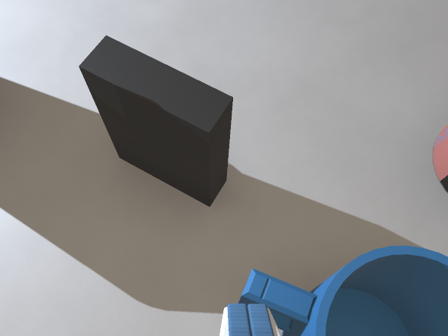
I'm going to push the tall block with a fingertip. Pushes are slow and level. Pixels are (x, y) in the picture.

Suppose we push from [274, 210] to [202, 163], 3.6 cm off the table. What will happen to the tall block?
It slides along with almost no turn.
